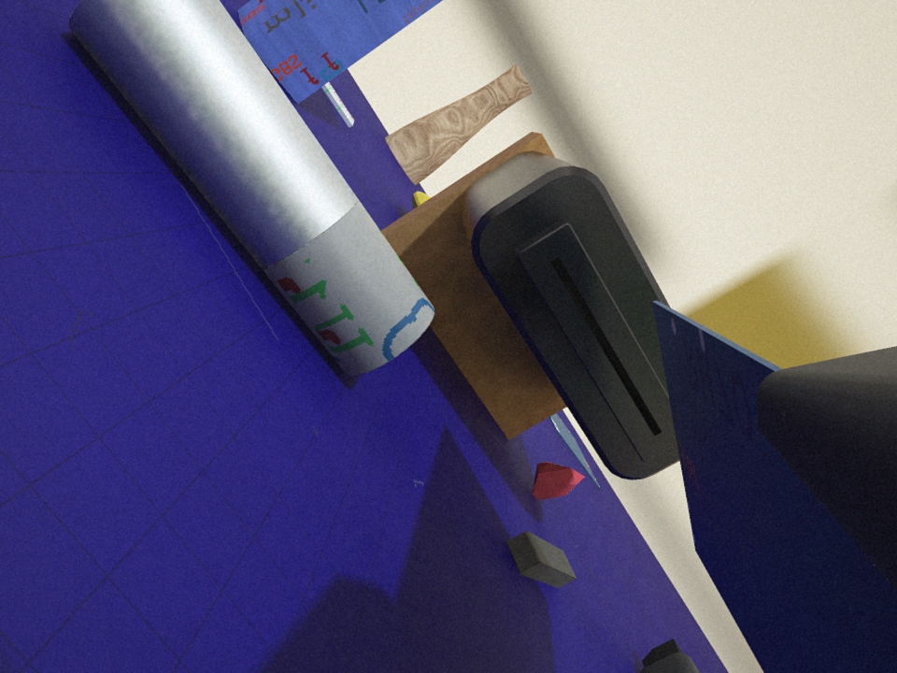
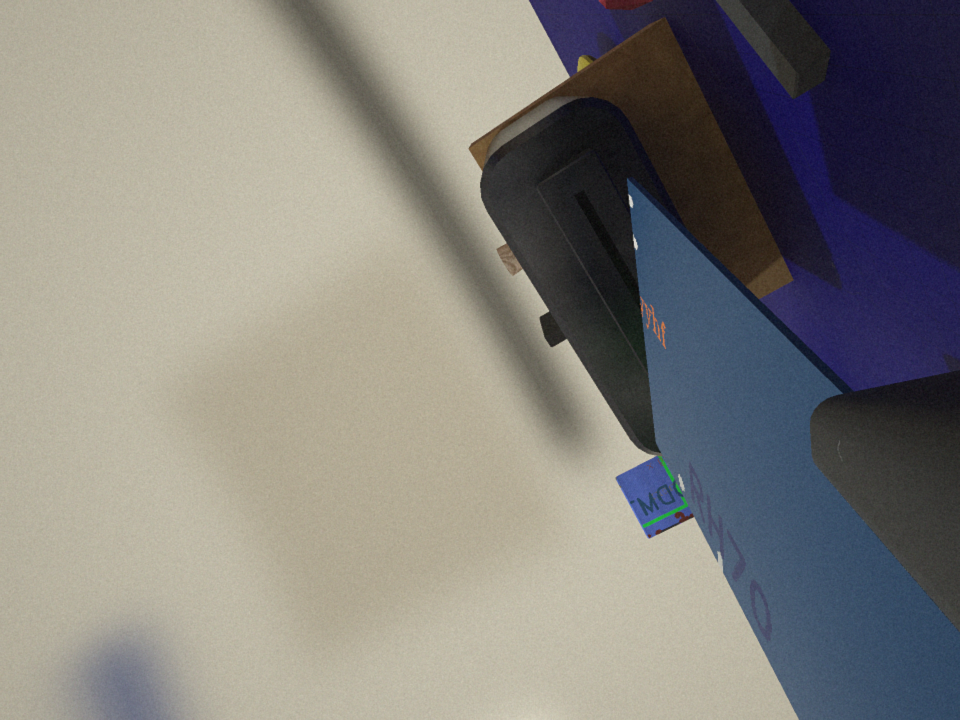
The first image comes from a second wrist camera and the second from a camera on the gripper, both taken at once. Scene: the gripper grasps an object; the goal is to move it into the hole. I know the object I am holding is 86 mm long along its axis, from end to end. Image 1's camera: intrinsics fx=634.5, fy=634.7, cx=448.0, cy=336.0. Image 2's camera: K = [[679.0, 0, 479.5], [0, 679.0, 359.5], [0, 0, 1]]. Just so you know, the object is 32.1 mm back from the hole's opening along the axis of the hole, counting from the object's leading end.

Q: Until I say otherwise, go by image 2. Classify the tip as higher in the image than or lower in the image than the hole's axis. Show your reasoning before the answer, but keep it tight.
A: Tip at (645, 324), hole at (640, 299)
Gap along the axis ≈ 32.1 mm
Pushed straight in, it lands at (616, 278)
Its miss has a component of 21.1 px toward the top of the picture
Scale that way ≈ 4.38 px/mm
Offset = 21.1 / 4.38 = 4.8 mm
Answer: Higher
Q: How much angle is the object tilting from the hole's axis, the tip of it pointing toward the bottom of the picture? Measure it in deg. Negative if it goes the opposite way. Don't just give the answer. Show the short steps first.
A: Tip at (645, 324)
50 mm back along its center line: (778, 528)
If it were straight, that would be at (736, 471)
The difference has a component of 61.8 px toward the bottom of the picture
At about 7.8 px/mm, that's 61.8 / 7.8 = 7.9 mm
Its rear end leans asin(7.9 / 50) = 9° that way, so its tip points toward the top of the picture
Answer: -9
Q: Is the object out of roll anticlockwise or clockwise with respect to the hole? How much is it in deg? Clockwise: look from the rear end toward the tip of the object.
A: Clockwise, 20 degrees
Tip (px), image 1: (676, 429)
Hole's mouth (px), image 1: (609, 351)
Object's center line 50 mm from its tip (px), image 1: (777, 556)
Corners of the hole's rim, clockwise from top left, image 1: (550, 262), (559, 257), (661, 431), (654, 435)
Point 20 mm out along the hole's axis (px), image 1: (633, 384)
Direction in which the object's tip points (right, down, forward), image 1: [0.09, -0.18, 0.98]
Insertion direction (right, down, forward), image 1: [-0.03, -0.33, 0.94]
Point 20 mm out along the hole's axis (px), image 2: (659, 328)
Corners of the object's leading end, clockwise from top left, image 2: (627, 186), (633, 184), (659, 435), (654, 436)
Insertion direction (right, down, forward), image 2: [0.03, -0.37, 0.93]
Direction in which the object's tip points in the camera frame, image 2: [-0.09, -0.51, 0.86]
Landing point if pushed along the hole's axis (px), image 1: (629, 369)
